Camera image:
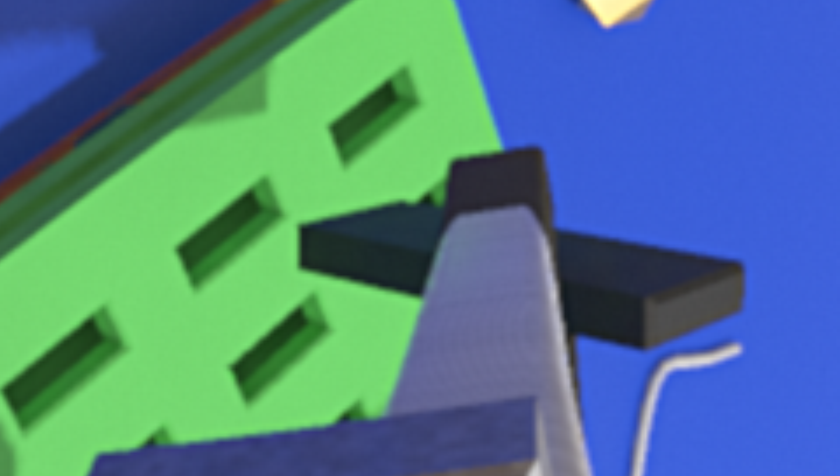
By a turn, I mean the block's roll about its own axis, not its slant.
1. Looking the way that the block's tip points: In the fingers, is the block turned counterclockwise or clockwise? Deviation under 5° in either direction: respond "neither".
clockwise
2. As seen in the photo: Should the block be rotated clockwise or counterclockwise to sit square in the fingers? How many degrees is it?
14° counterclockwise
